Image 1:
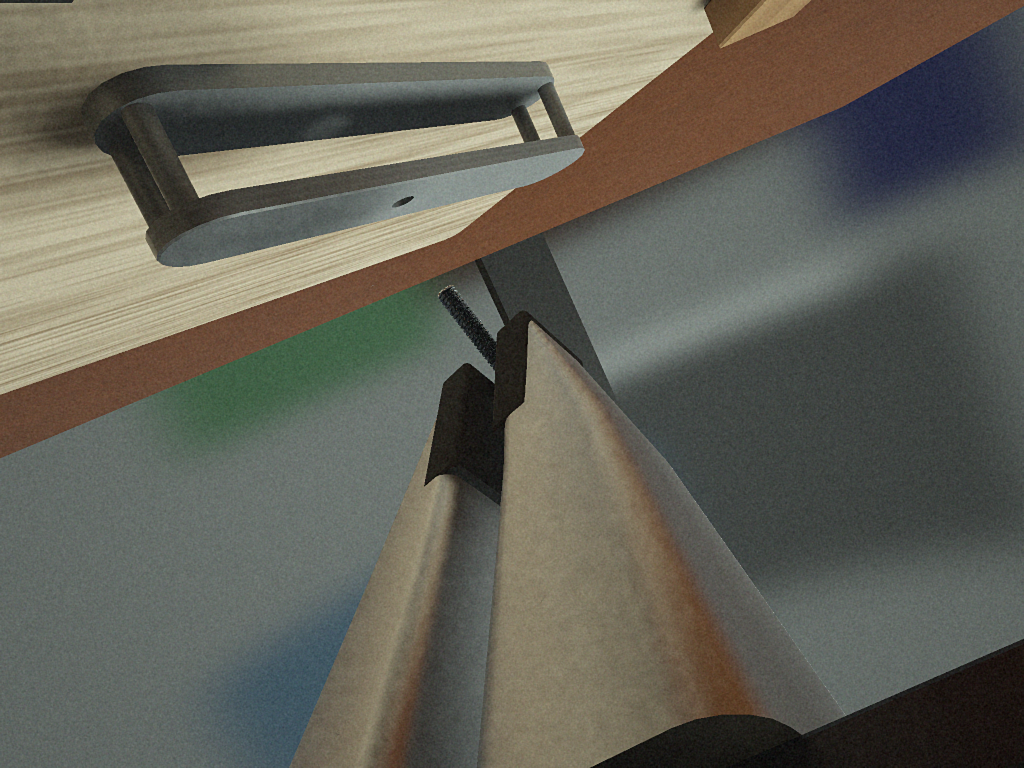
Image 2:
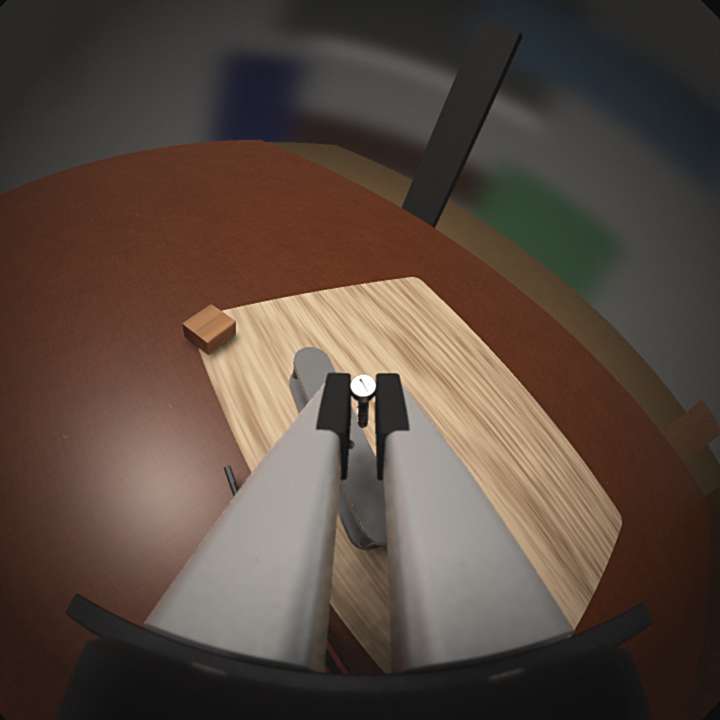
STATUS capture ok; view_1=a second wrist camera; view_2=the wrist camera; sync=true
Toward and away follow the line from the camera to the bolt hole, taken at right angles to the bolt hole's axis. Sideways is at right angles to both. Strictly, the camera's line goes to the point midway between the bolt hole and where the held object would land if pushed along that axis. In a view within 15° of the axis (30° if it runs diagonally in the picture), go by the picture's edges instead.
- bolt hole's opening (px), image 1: (402, 201)
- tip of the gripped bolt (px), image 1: (445, 291)
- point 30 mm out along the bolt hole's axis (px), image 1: (458, 318)
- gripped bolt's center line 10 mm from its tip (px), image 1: (470, 323)
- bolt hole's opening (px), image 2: (349, 444)
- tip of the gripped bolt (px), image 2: (362, 423)
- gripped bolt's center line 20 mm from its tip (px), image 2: (363, 404)
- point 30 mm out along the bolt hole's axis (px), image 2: (367, 415)
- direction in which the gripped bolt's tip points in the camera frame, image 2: [0.02, 0.56, 0.83]
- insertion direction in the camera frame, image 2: [-0.28, 0.64, 0.71]
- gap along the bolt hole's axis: 0.0229 m
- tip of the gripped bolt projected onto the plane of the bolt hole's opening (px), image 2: (349, 444)
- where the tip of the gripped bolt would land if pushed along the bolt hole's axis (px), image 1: (402, 201)

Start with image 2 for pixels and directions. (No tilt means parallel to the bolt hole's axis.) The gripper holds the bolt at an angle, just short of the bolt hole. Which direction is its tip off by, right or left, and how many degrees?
Right, 11 degrees

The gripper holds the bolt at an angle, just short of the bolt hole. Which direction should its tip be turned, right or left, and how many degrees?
Left, 11 degrees

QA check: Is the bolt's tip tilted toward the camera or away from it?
The tip is tilted 15° away from the camera.

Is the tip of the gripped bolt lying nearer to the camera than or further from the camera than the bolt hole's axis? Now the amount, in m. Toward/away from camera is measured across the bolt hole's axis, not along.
0.0001 m nearer
